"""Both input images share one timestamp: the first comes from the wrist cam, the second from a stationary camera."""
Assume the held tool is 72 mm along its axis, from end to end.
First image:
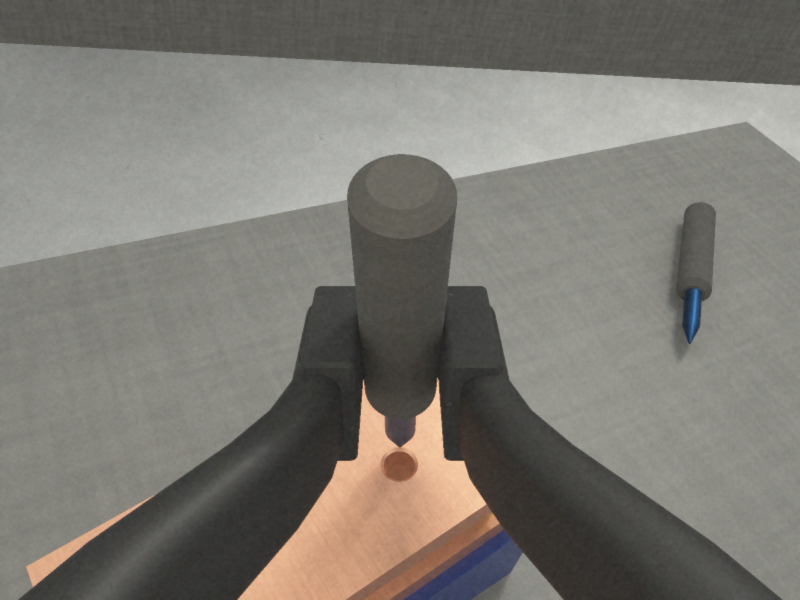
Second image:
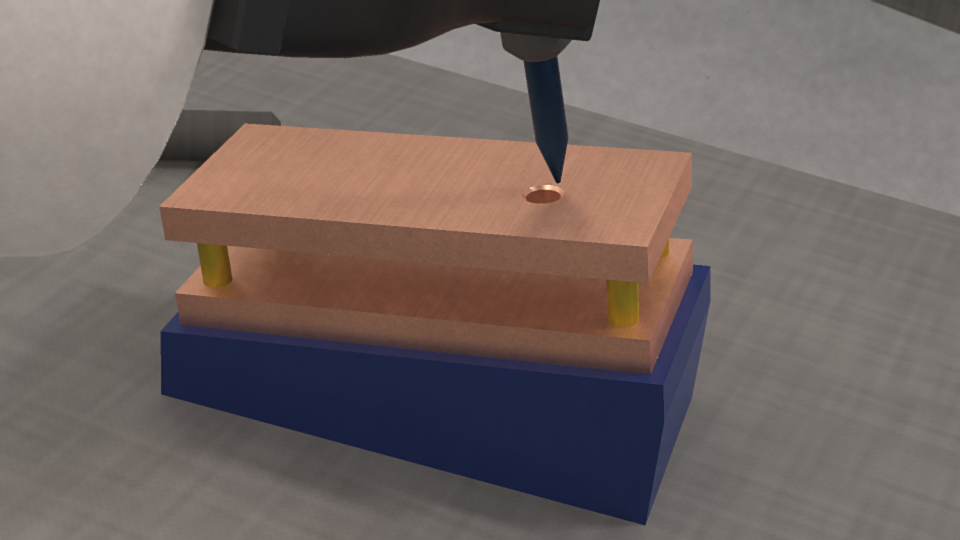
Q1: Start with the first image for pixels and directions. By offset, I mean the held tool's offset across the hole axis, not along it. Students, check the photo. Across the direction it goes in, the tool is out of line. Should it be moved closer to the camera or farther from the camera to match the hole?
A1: Closer

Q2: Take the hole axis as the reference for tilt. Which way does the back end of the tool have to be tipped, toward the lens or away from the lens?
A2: Away from the lens
